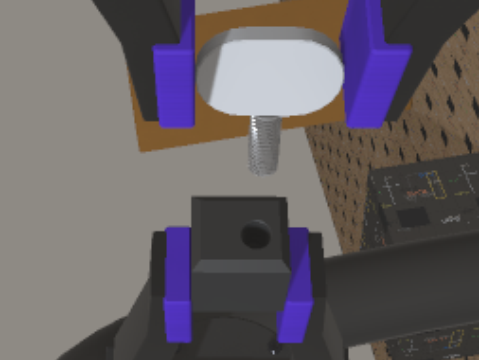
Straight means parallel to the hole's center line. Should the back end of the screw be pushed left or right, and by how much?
Right, 2°
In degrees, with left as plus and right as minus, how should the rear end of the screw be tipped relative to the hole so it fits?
-2°
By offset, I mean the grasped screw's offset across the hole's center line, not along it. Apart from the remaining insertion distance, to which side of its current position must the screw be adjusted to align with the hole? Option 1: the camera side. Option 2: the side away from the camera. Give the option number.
1
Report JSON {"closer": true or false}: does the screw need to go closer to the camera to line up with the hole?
{"closer": true}
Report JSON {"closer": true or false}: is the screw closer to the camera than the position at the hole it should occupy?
{"closer": false}
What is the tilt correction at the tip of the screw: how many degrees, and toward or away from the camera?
13° away from the camera
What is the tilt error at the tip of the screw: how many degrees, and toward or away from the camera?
13° toward the camera
